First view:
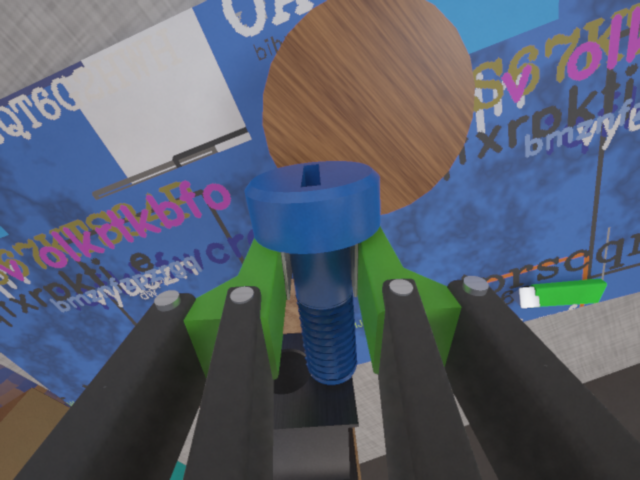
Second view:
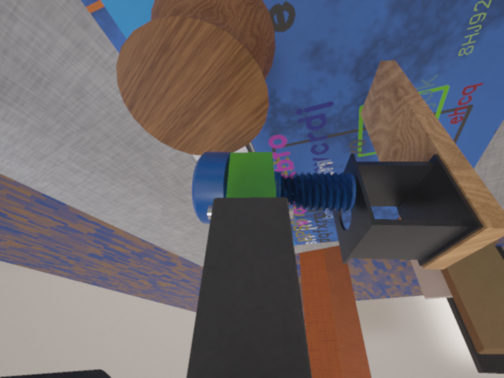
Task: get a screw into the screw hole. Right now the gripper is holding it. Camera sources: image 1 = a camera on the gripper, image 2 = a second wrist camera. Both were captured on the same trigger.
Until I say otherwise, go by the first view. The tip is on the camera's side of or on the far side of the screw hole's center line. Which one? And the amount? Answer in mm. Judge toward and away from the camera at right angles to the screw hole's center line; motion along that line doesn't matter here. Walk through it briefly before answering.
The first view: tip at [332, 364], screw hole at [285, 369]
The second view: tip at [350, 192], screw hole at [344, 211]
Let g be the gap along the axis, d the offset away from the first view's camera, and s the offset to the right in the first view
s ≈ 18.5 mm
In the first view it looks -2.3 mm out along the axis: 0.62 g + 0.78 d - 0.09 s = -2.3
In the second view it looks -2.8 mm out along the axis: 0.95 g + 0.2 d - 0.25 s = -2.8
Solving: g = 2.5 mm, d = -2.8 mm
So: camera's side, 2.8 mm
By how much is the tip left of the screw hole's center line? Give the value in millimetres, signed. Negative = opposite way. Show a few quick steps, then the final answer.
Tip at [332, 364], screw hole at [285, 369]
Gap along the axis ≈ 2.4 mm
Pushed straight in, it lands at [332, 368]
Its miss has a component of 47.0 px right
Scale that way ≈ 2.54 px/mm
Offset = 47.0 / 2.54 = 18.5 mm
So: -18.5
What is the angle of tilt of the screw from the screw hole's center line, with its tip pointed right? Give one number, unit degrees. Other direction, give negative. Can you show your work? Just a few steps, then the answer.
Tip at [332, 364]
50 mm back along its center line: [319, 251]
If it were straight, that would be at [325, 255]
The difference has a component of 4.2 px left
At about 3.18 px/mm, that's 4.2 / 3.18 = 1.3 mm
Its tail end leans asin(1.3 / 50) = 1° that way, so its tip points right
So: +1
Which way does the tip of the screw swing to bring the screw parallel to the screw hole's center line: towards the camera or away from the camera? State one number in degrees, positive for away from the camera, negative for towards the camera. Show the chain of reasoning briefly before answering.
If it were straight, the screw would be seen about 38° from end-on
It's seen about 42° from end-on
Its tail end leans 42 - 38 = 4° away from the camera, so its tip points towards the camera
So: +4
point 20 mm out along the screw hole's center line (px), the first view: [279, 333]
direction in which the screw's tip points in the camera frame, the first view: [0.10, 0.90, 0.43]
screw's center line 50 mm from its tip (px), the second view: [249, 189]
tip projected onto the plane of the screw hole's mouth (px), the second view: [355, 192]
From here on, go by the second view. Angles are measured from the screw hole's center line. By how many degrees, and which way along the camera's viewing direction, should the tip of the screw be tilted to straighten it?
3° away from the camera
